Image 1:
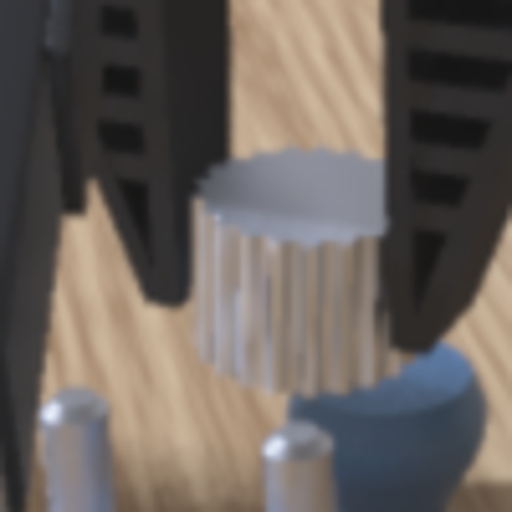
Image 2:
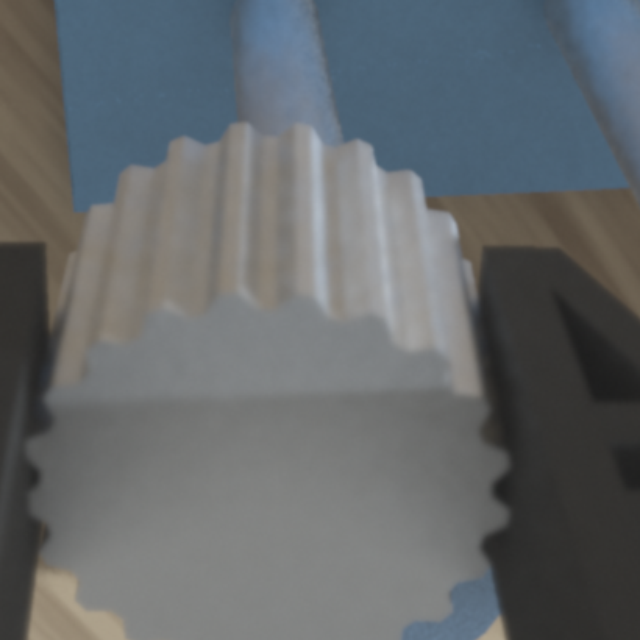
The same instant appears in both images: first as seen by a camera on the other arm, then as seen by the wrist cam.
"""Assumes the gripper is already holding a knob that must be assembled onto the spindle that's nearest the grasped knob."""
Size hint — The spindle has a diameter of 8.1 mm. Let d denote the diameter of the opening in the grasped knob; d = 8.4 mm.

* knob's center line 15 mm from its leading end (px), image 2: (265, 460)
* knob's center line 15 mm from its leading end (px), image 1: (309, 218)
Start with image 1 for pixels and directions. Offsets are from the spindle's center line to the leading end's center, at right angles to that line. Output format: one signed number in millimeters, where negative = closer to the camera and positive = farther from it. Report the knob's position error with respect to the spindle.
-4
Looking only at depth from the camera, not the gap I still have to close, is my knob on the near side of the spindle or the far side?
It's on the near side.
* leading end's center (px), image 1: (306, 340)
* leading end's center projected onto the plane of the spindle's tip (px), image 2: (258, 192)
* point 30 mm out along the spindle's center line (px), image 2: (341, 521)
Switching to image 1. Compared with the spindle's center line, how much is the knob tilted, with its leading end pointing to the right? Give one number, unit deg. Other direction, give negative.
-3
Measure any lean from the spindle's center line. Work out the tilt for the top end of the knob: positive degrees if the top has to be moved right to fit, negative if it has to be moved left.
-3°
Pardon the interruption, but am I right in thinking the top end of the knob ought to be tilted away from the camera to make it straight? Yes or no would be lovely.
Yes
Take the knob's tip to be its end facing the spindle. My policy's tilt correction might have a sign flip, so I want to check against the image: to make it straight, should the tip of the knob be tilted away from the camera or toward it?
The tip should be tilted toward the camera.
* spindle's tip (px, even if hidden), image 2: (302, 229)
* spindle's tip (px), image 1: (297, 432)
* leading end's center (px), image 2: (268, 302)
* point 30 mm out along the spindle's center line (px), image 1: (286, 190)
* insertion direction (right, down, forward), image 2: [-0.01, -0.45, 0.90]
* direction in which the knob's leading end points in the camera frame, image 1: [-0.02, 0.94, 0.35]
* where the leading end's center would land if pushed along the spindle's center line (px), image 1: (311, 449)
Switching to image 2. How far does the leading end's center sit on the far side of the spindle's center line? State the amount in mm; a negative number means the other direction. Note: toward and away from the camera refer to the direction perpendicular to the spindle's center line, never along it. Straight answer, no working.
-3
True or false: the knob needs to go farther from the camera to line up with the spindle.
True
